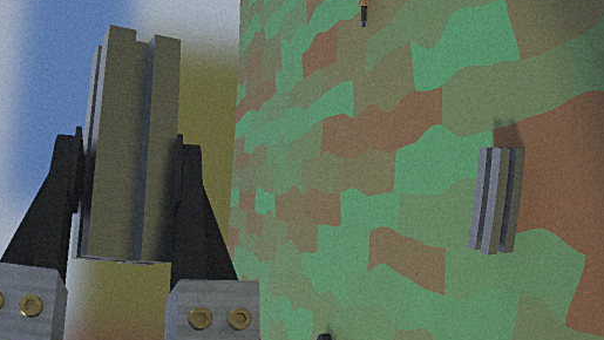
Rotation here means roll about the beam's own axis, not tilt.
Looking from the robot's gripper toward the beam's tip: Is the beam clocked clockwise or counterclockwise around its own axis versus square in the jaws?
clockwise
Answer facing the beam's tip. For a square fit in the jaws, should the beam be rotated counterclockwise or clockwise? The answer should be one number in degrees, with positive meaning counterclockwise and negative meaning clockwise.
-15
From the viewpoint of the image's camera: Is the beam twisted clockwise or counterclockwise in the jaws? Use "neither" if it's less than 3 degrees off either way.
clockwise
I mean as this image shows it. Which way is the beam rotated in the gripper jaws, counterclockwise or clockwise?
clockwise
